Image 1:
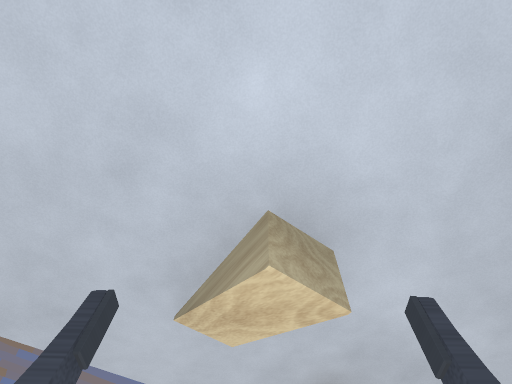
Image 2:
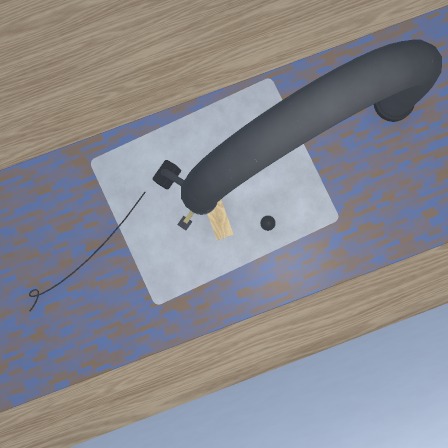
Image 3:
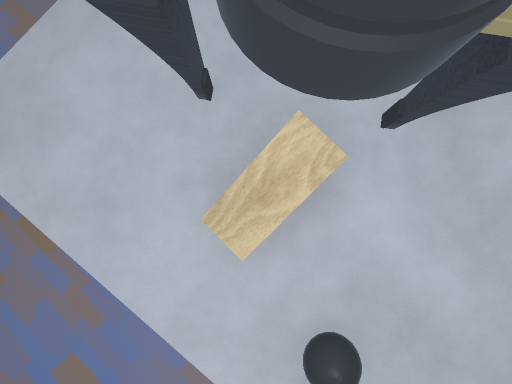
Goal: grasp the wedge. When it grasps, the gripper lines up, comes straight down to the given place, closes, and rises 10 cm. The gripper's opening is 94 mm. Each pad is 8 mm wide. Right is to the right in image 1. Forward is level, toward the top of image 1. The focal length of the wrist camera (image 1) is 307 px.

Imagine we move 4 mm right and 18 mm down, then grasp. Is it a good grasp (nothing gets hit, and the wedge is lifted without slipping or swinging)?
No.

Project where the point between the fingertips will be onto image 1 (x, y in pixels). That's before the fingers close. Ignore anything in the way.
(273, 261)

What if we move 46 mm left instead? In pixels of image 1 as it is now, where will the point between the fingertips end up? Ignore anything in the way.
(121, 297)

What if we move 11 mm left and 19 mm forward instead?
(224, 255)

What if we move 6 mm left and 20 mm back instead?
(243, 338)
